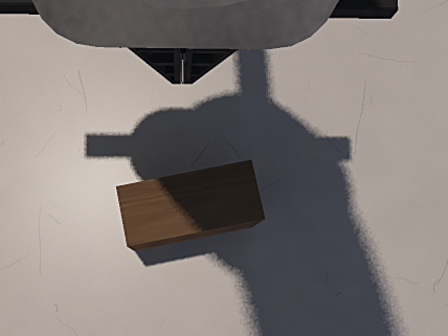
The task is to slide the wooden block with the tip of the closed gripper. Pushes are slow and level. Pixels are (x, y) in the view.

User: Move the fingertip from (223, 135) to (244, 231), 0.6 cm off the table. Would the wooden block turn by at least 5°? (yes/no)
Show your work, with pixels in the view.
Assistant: In the view, it goes mostly down.
The center of mass is at (189, 208).
The push's line passes right of the center of mass.
Pushing down, right of the center of mass, turns it clockwise.
Answer: yes
